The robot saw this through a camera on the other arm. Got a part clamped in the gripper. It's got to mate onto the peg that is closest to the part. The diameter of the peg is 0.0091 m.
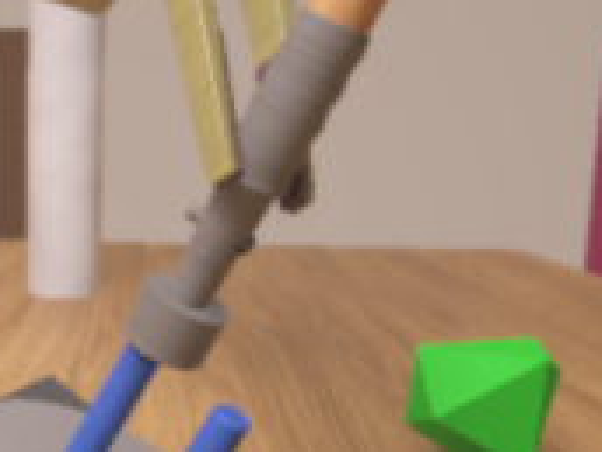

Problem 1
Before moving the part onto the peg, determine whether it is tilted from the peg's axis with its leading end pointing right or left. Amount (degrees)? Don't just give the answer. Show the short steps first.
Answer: Leading end at (162, 344)
50 mm back along its center line: (270, 144)
If it were straight, that would be at (280, 147)
The difference has a component of 10.6 px left
At about 5.03 px/mm, that's 10.6 / 5.03 = 2.1 mm
Its rear end leans asin(2.1 / 50) = 2° that way, so its leading end points right
Answer: right, 2 degrees
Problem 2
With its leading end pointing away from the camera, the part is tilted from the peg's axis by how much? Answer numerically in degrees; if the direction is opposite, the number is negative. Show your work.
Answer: If it were straight, the part would be seen about 67° from end-on
It's seen about 65° from end-on
Its rear end leans 67 - 65 = 2° toward the camera, so its leading end points away from the camera
Answer: +2
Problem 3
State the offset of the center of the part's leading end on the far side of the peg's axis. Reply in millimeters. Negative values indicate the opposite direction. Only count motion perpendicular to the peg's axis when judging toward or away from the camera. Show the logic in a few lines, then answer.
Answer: Leading end at (162, 344), peg at (146, 350)
Gap along the axis ≈ 4.6 mm
Pushed straight on, it lands at (153, 360)
Its miss has a component of 5.2 px toward the camera
Scale that way ≈ 1.77 px/mm
Offset = 5.2 / 1.77 = 2.9 mm
Answer: -2.9
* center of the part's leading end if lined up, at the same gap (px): (155, 334)
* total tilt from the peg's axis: 3 degrees
